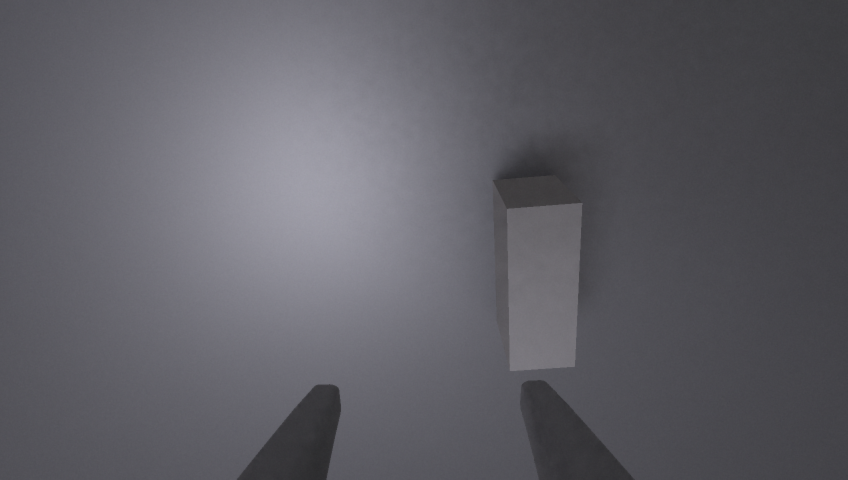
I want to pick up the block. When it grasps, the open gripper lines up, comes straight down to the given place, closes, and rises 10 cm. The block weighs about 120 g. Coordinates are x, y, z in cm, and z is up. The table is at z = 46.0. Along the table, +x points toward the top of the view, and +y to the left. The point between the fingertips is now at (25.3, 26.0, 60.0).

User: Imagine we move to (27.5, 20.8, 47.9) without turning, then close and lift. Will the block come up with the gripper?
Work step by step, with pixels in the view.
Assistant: Open fingertips: (482, 195) and (584, 192)
Their height above the table: 1.9 cm
Way in: clear.
The fingers overlap it by 2.8 cm from their tips.
Width at the pads: 3.2 cm
Once gripped, the pads press on it head-on.
Weight: about 120 g
Center of mass: (532, 271), 4.1 cm horizontally from the middle of where it's gripped
The pads can hold that.
Answer: Yes
